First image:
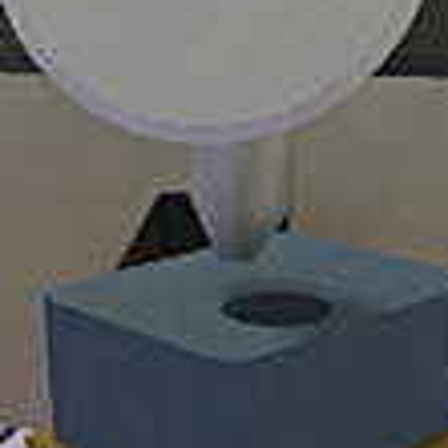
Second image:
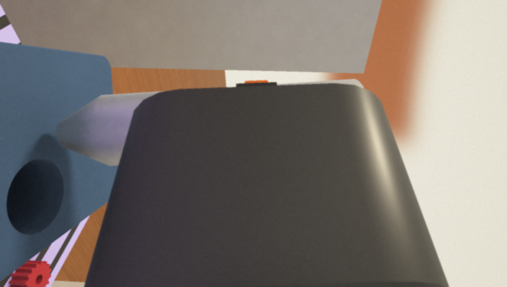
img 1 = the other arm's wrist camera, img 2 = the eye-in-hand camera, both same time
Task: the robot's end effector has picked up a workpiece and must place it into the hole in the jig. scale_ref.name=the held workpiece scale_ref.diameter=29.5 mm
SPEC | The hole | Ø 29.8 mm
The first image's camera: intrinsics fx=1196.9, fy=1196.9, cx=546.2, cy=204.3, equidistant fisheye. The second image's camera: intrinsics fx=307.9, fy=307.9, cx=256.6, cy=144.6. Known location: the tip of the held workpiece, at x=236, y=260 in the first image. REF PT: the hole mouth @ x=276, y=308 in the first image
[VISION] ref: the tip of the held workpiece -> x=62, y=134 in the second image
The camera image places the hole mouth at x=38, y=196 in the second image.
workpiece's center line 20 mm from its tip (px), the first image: x=242, y=188
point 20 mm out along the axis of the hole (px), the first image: x=276, y=234
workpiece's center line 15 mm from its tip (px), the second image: x=101, y=131
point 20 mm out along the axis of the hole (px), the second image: x=87, y=198
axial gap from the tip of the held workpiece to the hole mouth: 6.7 mm
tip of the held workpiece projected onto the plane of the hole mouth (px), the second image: x=46, y=133
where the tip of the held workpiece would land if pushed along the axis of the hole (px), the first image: x=236, y=284
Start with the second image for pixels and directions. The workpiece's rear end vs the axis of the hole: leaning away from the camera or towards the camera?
away
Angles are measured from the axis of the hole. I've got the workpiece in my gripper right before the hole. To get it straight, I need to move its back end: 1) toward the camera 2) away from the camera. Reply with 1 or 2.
1
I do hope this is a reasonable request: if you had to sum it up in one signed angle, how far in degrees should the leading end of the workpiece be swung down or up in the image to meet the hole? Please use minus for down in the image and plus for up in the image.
+8°
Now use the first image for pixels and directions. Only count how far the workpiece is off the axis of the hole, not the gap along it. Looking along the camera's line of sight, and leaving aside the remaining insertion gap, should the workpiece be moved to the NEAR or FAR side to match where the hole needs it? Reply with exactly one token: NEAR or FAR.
NEAR
